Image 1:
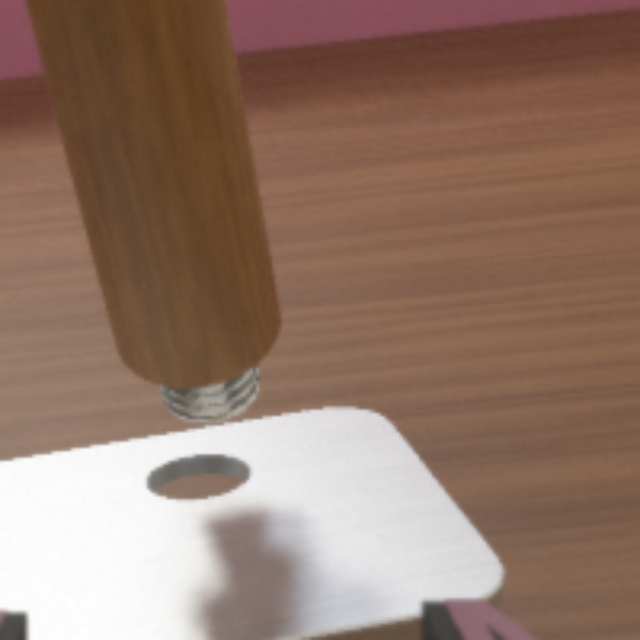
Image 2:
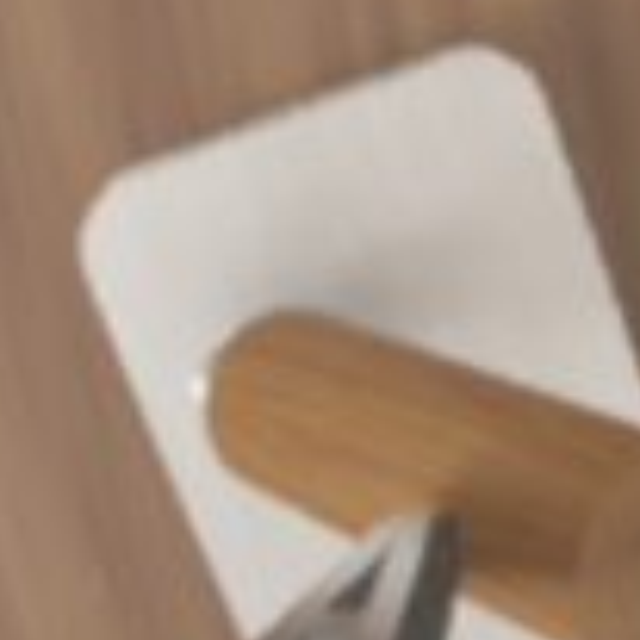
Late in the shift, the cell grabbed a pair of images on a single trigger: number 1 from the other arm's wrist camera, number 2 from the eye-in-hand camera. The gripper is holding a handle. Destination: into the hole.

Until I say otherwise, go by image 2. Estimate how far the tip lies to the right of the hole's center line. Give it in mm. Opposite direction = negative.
-3
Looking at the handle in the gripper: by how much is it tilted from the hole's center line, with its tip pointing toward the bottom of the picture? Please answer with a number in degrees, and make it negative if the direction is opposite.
1
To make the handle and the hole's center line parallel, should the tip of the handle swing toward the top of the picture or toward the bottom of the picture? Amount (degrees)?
up, 1°
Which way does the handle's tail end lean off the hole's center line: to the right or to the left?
right
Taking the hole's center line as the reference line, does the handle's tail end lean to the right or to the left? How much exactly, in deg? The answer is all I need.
right, 26°
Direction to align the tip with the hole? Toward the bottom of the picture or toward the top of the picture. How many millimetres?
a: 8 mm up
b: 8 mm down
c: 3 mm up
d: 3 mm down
d
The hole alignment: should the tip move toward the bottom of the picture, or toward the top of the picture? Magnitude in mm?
down, 3 mm
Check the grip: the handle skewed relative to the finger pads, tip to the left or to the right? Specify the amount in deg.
left, 37°
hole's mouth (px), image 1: [198, 476]
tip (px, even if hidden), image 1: [211, 387]
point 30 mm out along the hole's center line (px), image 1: [176, 295]
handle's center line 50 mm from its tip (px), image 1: [155, 134]
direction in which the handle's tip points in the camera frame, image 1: [0.16, 0.67, 0.73]
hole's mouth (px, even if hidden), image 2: [267, 376]
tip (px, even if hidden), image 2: [244, 380]
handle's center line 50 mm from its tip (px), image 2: [436, 465]
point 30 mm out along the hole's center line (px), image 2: [267, 434]
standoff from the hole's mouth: 14 mm
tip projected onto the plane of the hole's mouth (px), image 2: [245, 356]
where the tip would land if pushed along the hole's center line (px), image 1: [220, 467]
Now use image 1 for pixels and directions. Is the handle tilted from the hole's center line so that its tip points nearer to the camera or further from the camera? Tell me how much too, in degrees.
further, 26°
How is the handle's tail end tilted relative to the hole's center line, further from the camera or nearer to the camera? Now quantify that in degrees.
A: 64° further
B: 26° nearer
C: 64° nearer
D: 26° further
B
